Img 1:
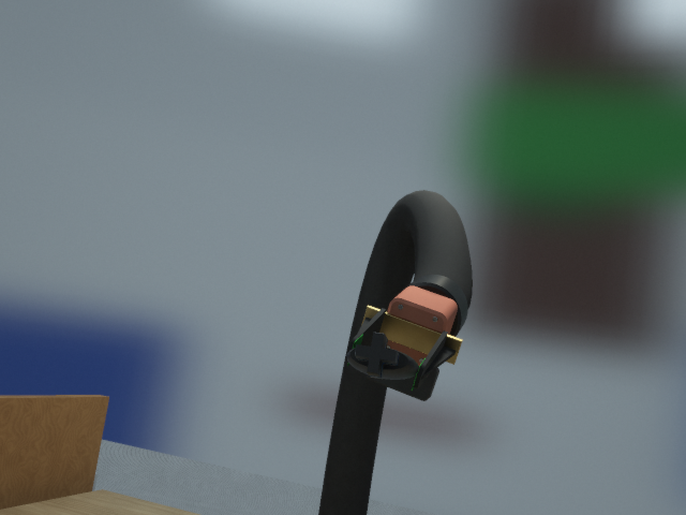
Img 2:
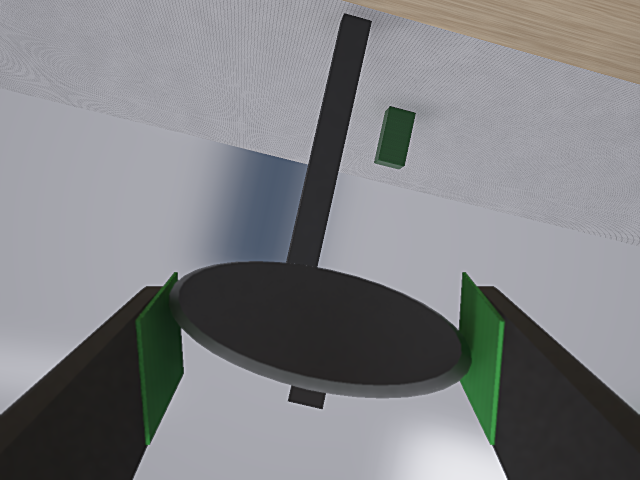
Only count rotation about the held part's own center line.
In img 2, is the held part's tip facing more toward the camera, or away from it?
away

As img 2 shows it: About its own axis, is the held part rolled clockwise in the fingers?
yes
